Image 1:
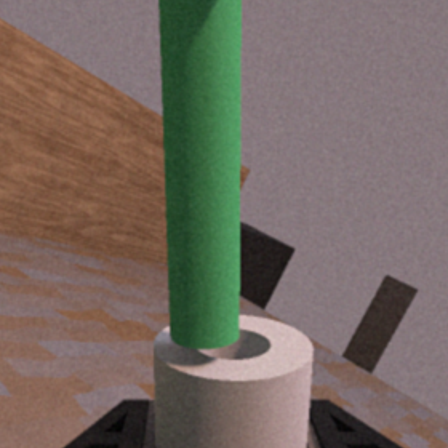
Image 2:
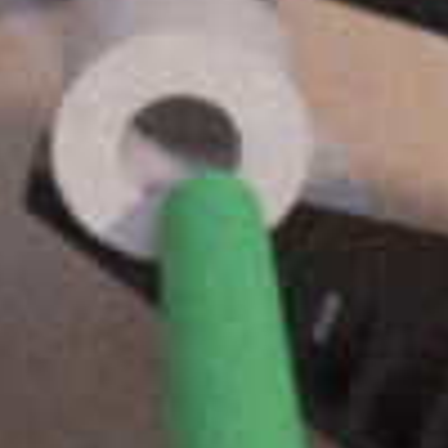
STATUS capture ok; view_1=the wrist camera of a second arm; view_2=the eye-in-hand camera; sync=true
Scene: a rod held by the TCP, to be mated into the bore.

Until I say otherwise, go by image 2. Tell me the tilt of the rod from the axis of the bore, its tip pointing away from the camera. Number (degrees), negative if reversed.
-1

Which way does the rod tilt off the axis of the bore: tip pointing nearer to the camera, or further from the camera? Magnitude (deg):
Nearer, 1°

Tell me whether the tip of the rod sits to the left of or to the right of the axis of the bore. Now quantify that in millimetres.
Right, 2.0 mm

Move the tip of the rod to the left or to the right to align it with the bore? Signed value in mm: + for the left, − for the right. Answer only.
+2.0

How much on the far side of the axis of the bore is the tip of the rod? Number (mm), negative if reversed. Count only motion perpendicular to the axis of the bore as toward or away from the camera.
+4.8
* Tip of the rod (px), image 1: [204, 334]
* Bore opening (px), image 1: [232, 343]
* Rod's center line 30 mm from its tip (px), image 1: [201, 75]
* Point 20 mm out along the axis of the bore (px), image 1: [235, 190]
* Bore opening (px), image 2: [180, 151]
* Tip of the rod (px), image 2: [211, 218]
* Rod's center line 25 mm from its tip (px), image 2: [230, 402]
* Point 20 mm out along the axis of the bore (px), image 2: [189, 275]
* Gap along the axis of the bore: 2.8 mm
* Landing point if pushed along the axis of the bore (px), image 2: [209, 202]
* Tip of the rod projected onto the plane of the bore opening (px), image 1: [204, 355]

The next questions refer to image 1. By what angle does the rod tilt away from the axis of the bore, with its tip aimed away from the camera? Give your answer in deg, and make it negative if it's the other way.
+1
